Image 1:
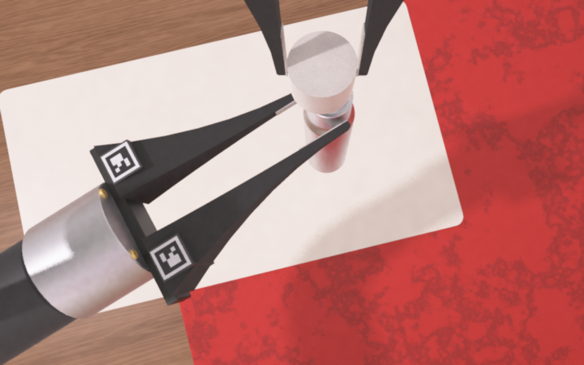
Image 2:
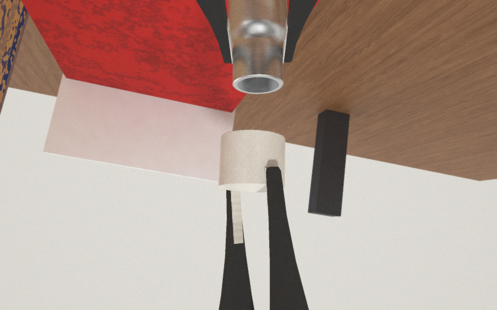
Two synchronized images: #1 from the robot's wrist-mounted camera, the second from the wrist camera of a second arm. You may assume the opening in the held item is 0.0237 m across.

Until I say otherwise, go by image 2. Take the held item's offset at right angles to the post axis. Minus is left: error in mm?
-2 mm

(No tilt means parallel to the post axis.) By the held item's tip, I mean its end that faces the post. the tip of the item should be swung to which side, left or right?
left

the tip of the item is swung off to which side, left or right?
right

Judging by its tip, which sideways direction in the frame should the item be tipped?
Left

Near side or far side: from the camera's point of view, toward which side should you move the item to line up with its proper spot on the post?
Far side

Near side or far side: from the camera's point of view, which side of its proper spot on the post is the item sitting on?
Near side
